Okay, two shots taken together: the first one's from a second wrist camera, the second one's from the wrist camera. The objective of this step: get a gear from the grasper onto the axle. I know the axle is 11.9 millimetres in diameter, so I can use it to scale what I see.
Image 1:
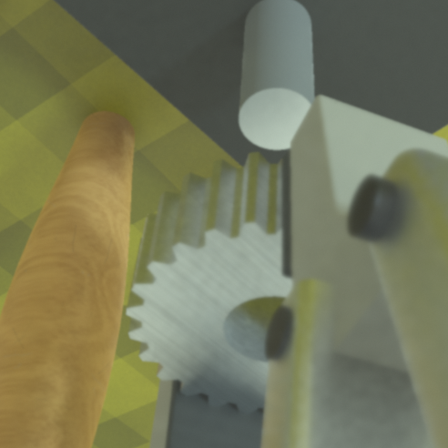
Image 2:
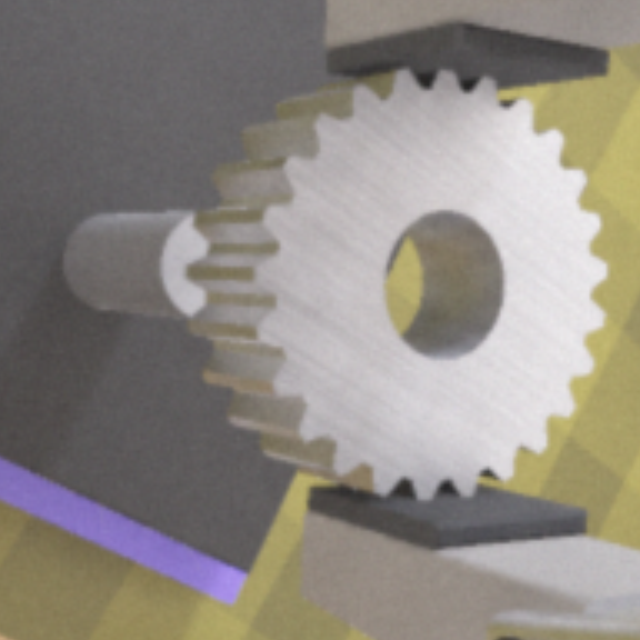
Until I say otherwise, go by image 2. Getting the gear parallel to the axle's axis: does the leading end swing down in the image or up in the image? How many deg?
Up, 0.6°
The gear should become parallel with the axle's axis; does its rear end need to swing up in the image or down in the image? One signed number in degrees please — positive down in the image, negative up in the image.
0.6
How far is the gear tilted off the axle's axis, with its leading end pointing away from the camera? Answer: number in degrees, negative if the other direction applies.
1.0
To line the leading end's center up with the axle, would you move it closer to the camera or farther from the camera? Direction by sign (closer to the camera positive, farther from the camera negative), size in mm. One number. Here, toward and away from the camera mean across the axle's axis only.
0.6
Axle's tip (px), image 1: (276, 119)
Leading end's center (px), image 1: (276, 259)
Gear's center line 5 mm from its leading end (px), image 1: (275, 287)
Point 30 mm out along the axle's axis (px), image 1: (275, 260)
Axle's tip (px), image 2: (212, 266)
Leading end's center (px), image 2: (366, 282)
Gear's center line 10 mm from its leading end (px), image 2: (431, 284)
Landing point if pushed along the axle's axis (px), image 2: (216, 274)
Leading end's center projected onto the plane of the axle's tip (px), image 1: (278, 125)
